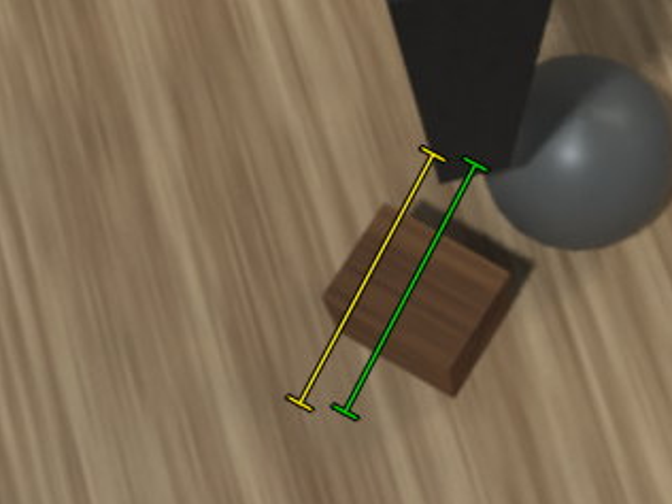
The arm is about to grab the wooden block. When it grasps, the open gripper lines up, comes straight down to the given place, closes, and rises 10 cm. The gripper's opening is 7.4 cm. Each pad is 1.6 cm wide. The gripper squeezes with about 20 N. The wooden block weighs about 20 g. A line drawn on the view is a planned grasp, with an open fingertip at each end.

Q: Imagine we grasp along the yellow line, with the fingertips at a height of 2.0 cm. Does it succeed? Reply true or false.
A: true
